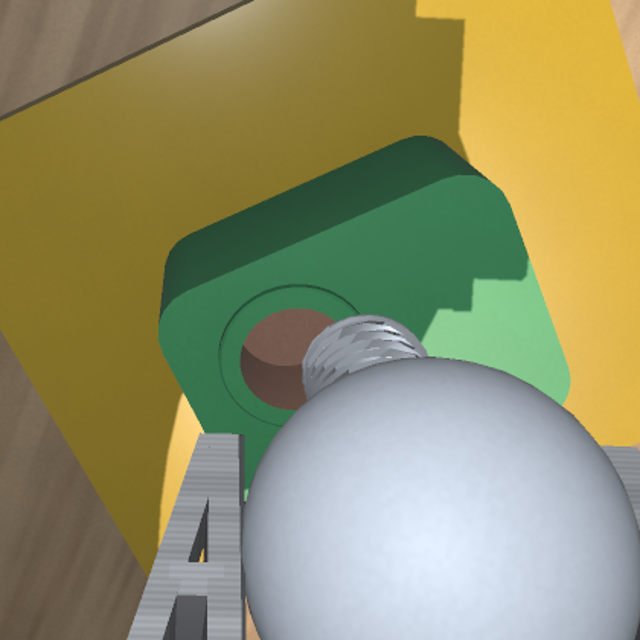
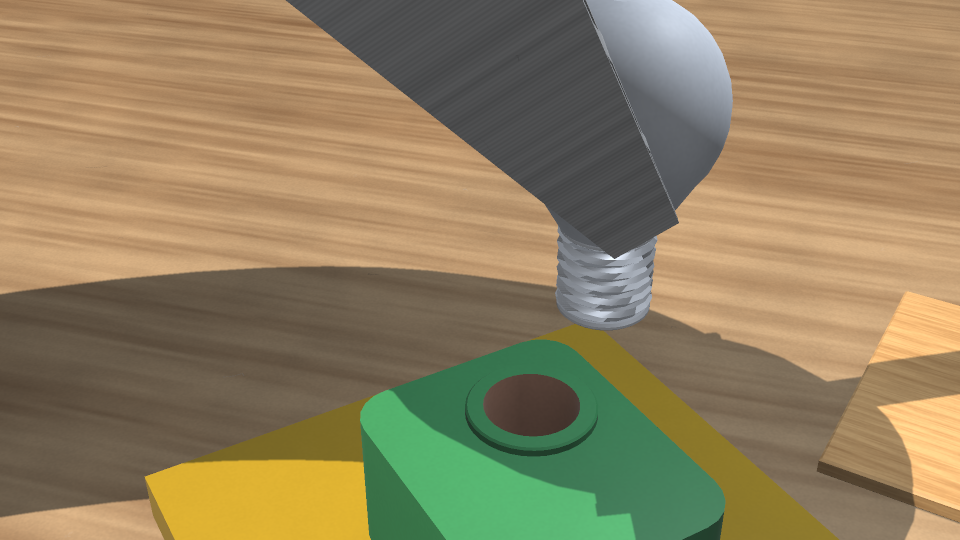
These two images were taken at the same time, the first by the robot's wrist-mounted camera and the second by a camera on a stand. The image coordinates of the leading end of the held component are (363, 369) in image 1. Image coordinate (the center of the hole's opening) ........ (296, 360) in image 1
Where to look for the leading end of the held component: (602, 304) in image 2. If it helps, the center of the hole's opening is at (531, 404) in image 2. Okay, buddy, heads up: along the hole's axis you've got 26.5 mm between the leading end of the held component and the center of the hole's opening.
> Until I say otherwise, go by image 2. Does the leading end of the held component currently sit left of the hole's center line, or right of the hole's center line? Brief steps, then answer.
Leading end at (602, 304), hole at (531, 404)
Gap along the axis ≈ 26.5 mm
Pushed straight in, it lands at (595, 420)
Its miss has a component of 64.3 px right
Scale that way ≈ 5.3 px/mm
Offset = 64.3 / 5.3 = 12.1 mm
Answer: right

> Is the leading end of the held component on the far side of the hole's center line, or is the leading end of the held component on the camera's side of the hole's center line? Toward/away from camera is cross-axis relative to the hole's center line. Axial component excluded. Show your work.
Image 2: leading end at (602, 304), hole at (531, 404)
Image 1: leading end at (363, 369), hole at (296, 360)
Let g be the gap along the axis, d the offset away from image 2's camera, and s the offset to the right in image 2
s ≈ 12.1 mm
In image 2 it looks 17.7 mm out along the axis: 0.77 g + 0.64 d - 0.02 s = 17.7
In image 1 it looks 8.4 mm across the axis (right is positive): -0.92 d + 0.4 s = 8.4
Solving: g = 26.5 mm, d = -3.9 mm
Answer: camera's side
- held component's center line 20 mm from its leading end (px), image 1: (393, 448)
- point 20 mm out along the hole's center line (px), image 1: (309, 420)
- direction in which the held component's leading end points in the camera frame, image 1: [-0.02, -0.34, 0.94]
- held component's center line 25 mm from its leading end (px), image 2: (610, 179)
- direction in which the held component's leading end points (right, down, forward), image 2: [0.00, 0.84, 0.54]
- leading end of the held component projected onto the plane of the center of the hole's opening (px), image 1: (335, 296)

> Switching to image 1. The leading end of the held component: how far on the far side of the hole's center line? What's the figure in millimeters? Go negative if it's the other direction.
-9.0

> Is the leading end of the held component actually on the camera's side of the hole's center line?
yes

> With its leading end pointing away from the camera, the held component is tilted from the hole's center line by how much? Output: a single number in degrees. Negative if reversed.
0

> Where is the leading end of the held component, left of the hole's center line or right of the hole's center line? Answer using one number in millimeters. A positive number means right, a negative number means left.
9.1
